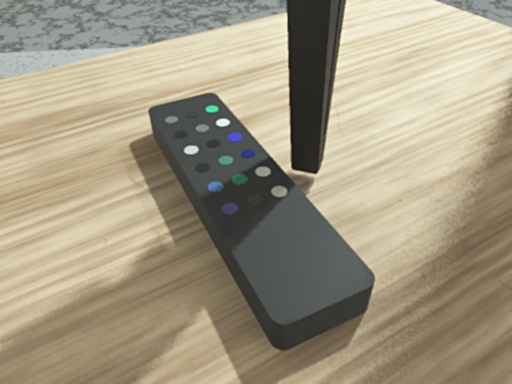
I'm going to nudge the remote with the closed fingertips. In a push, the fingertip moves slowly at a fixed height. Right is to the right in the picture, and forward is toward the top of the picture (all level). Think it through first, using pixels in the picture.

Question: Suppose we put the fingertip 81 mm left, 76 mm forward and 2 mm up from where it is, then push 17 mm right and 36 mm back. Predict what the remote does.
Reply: Center of mass: [236, 188]
Path: [171, 92] to [191, 121]
The line of the push goes through the center of mass.
That leaves almost no lever to turn it.
Answer: It slides along with almost no turn.
